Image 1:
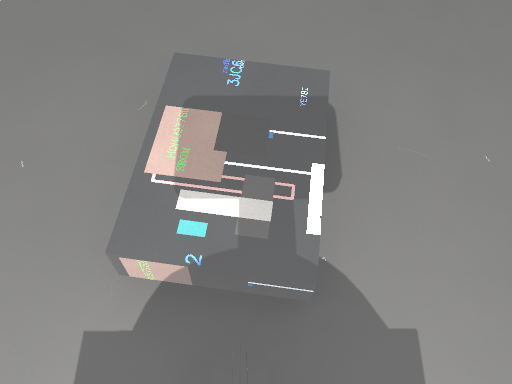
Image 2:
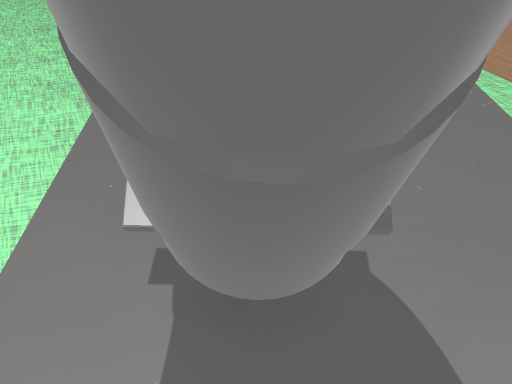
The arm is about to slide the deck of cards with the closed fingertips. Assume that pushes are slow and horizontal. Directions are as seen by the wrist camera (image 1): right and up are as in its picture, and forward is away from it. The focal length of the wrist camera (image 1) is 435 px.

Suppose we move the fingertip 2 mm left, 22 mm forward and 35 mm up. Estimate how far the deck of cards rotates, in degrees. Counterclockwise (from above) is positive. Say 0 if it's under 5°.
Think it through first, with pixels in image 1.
The push goes from [239, 366] to [235, 223].
In image 1, it goes mostly up.
The center of mass is at [234, 163].
The push's line passes through the center of mass.
Pushing up, through the center of mass, slides it with almost no turn.
Answer: 0
